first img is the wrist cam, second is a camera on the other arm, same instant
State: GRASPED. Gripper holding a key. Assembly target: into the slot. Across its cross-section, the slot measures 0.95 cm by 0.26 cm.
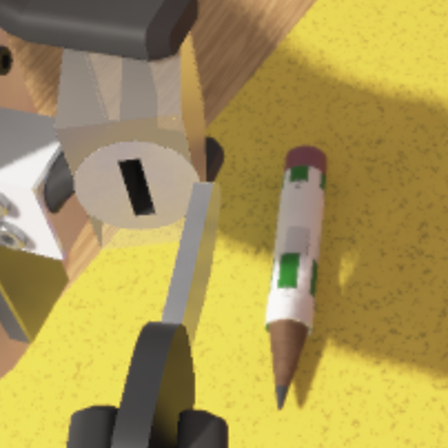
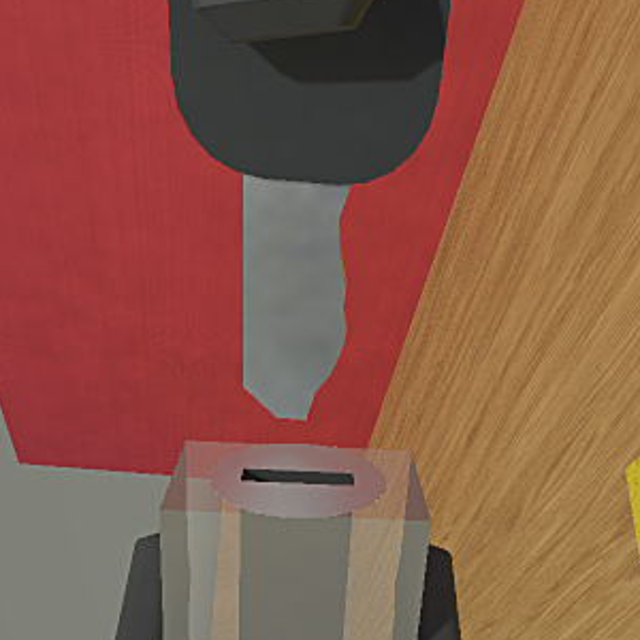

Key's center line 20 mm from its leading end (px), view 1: (179,335)
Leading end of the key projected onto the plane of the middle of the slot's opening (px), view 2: (291,437)
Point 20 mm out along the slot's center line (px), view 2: (308,235)
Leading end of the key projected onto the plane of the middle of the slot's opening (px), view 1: (210,174)
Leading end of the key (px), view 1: (211,190)
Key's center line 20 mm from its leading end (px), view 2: (301,197)
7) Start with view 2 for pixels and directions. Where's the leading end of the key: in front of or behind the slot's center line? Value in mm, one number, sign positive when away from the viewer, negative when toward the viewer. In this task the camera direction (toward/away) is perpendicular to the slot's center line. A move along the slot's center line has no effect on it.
8.9
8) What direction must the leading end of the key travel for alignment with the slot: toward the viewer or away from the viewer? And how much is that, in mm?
8.9 mm toward
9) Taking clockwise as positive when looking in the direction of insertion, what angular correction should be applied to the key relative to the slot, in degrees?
-3°
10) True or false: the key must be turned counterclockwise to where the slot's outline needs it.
True
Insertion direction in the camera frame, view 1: [-0.03, -0.83, 0.56]
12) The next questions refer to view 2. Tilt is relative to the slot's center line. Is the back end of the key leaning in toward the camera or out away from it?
toward
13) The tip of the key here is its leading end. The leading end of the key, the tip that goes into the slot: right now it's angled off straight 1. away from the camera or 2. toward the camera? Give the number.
1
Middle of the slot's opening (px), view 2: (298,477)
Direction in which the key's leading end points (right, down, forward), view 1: [0.17, -0.84, 0.52]
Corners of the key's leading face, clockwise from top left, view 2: (279,405), (307,408), (305,420), (276,417)
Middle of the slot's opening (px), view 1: (137,188)
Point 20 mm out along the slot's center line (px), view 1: (133,326)
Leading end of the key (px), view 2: (292,412)
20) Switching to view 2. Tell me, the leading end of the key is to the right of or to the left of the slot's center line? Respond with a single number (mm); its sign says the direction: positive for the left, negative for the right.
0.8
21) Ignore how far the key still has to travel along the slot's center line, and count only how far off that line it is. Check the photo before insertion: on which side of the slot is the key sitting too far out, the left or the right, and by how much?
The left, 0.8 mm
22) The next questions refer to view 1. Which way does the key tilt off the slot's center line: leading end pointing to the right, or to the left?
Right
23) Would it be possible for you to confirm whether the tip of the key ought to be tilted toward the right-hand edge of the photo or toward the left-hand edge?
It ought to be tilted toward the left-hand edge.
